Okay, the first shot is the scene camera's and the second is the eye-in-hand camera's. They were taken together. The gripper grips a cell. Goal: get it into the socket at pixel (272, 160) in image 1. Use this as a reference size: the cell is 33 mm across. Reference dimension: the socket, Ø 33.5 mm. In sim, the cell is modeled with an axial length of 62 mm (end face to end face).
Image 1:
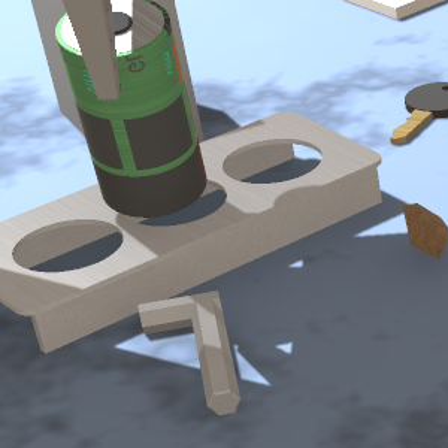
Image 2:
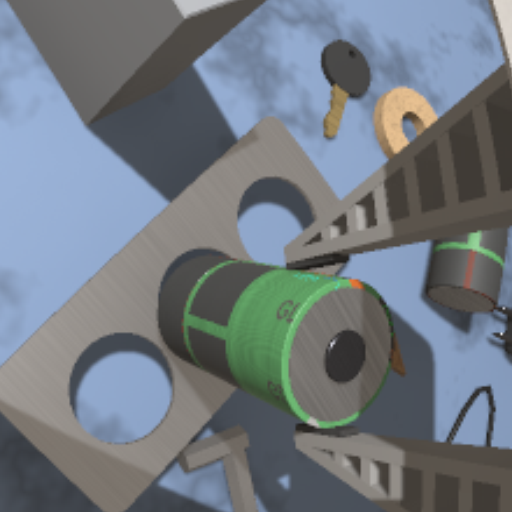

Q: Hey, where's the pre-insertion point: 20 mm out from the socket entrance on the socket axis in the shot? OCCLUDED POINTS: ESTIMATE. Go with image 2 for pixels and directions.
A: (315,214)
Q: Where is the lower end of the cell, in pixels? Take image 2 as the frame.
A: (206,310)
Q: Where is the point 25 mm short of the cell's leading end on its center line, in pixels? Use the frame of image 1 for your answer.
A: (138,123)
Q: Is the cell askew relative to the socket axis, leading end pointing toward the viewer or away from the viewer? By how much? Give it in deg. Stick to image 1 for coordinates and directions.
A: 11° away
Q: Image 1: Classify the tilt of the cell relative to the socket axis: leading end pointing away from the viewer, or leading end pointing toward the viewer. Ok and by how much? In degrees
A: 11° away
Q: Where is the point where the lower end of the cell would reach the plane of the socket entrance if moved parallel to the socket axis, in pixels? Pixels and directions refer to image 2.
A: (195,311)
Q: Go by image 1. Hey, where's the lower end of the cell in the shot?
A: (154,185)
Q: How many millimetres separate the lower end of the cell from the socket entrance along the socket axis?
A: 7.5 mm
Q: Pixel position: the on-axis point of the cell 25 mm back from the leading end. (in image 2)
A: (252,325)
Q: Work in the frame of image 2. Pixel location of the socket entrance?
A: (279,224)
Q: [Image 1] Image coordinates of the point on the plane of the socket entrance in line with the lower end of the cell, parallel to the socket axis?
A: (159,206)
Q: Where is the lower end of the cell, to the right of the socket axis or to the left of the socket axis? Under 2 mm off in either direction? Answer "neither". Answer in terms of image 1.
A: left
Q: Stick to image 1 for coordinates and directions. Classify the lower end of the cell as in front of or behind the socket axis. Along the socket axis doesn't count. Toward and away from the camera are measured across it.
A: in front
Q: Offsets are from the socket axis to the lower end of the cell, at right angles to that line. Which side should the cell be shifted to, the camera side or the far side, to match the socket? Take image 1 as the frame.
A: The far side, 20.5 mm.
